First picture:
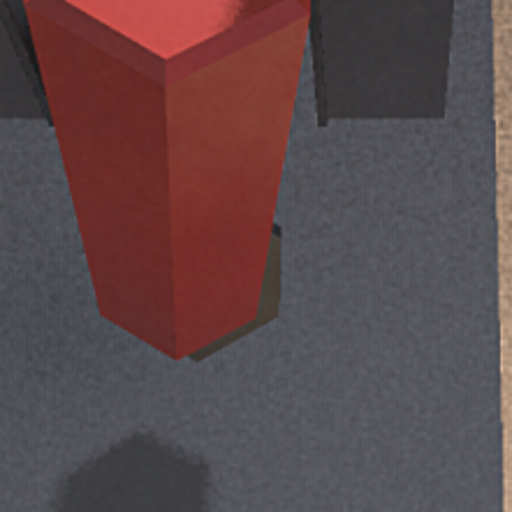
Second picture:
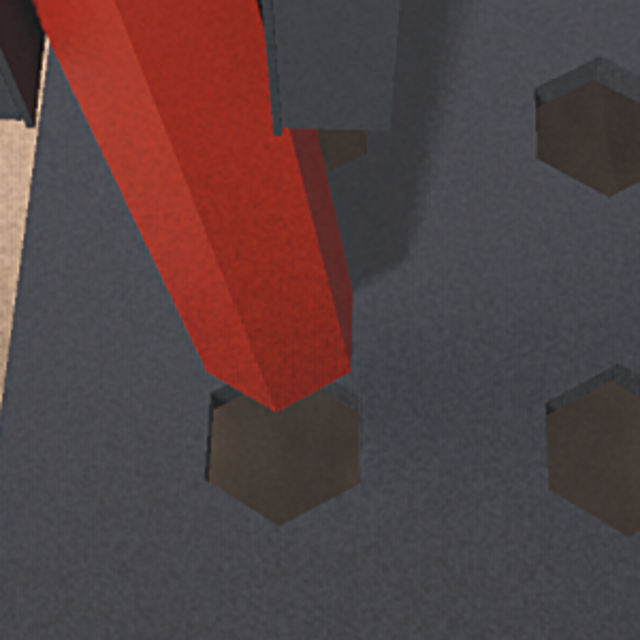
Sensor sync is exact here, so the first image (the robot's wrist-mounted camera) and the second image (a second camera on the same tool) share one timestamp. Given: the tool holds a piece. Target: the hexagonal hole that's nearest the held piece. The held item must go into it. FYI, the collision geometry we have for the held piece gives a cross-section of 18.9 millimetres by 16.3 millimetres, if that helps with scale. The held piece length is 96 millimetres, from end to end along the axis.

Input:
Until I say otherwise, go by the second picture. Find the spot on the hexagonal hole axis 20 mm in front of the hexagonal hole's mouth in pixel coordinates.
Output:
(279, 386)

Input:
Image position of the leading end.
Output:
(281, 335)

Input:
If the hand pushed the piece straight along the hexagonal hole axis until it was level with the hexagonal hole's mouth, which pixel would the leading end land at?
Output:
(285, 395)

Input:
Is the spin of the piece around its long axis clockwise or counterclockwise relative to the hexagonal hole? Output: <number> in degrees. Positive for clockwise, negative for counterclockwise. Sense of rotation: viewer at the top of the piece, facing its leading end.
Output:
0

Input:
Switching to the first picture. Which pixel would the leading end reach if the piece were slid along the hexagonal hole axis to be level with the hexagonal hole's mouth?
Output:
(199, 315)

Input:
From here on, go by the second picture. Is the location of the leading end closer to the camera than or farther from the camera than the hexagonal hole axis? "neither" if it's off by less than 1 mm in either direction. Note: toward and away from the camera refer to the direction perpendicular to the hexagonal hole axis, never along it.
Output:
farther

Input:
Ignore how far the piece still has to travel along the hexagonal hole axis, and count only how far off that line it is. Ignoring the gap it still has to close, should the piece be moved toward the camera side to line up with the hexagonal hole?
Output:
Yes

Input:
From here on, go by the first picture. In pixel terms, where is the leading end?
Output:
(180, 275)

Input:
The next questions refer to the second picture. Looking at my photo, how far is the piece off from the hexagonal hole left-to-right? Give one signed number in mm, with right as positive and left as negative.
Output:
+0.6 mm

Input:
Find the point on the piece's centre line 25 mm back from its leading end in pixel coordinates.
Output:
(251, 248)

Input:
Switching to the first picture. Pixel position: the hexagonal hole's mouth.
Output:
(200, 270)

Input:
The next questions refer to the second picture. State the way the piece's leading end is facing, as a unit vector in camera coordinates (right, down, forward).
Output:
[0.09, 0.50, 0.86]

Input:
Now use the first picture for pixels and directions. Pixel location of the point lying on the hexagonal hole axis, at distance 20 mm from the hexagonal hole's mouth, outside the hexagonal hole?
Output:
(184, 230)

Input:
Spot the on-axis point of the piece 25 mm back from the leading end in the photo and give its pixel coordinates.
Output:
(178, 219)

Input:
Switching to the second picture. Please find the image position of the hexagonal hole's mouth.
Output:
(283, 437)

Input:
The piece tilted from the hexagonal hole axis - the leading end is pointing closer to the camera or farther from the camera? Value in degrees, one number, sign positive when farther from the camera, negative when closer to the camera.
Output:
-1

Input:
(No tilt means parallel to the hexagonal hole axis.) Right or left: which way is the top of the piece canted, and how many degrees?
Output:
Left, 6 degrees
